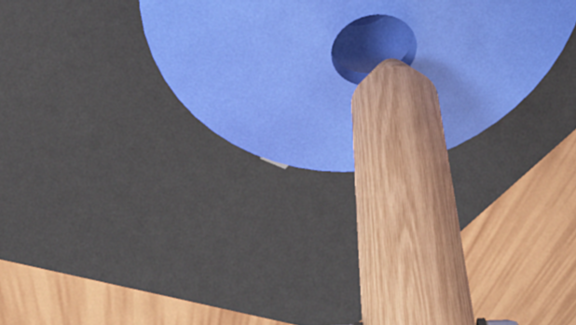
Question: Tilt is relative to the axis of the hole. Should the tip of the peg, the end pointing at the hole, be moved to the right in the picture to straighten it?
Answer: No

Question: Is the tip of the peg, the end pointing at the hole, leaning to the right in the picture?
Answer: Yes

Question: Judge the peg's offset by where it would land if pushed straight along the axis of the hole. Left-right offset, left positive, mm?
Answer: -4 mm

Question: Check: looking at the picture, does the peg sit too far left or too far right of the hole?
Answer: Too far right

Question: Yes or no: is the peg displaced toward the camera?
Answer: No

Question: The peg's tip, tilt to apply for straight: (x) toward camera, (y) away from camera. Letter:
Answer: x
